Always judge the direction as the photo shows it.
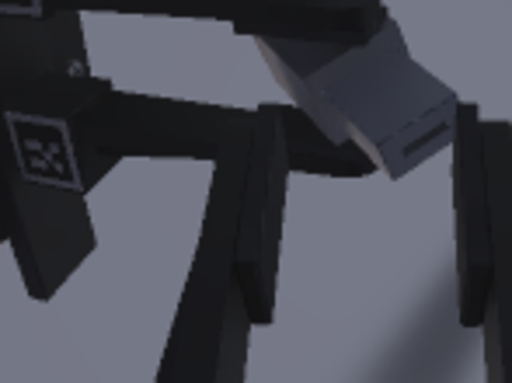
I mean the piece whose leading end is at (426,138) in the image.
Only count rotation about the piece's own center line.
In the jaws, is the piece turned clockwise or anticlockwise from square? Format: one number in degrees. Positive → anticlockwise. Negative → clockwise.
20
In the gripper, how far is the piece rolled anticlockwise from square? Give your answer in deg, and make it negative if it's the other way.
20
